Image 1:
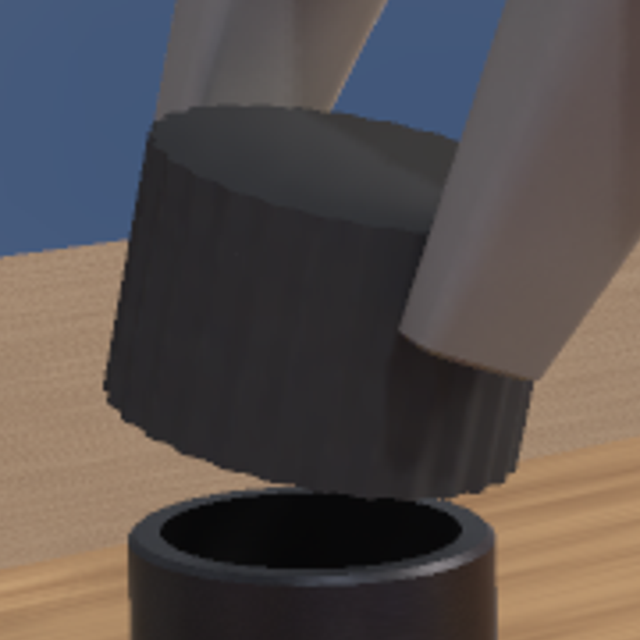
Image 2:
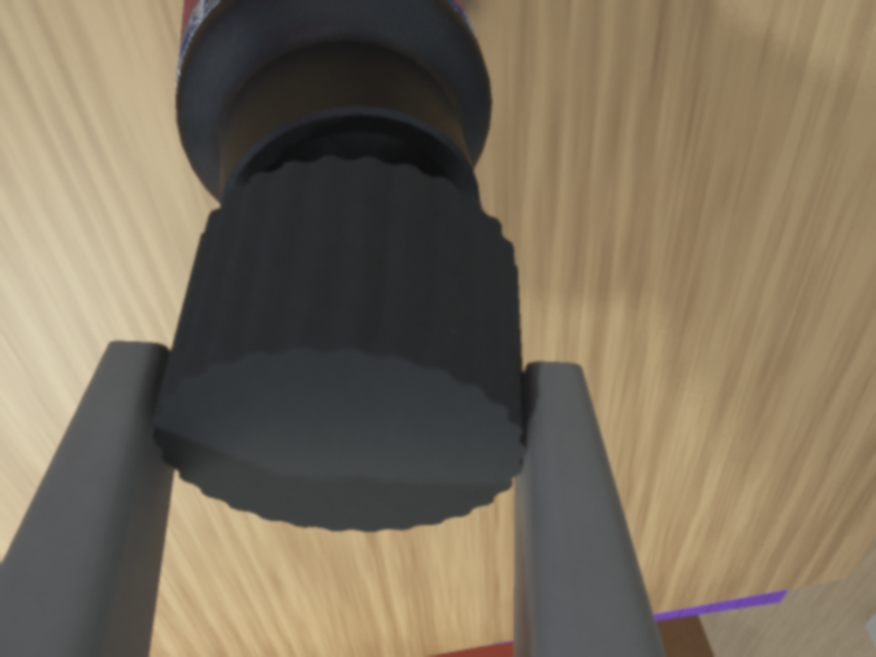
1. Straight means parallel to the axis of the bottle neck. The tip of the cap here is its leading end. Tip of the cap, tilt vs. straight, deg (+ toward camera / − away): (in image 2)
6°
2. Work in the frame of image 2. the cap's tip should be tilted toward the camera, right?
no
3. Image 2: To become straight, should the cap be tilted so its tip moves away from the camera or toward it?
It should be tilted so its tip moves away from the camera.
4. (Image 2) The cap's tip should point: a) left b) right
a
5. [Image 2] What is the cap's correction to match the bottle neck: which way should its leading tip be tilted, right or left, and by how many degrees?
Left, 11 degrees
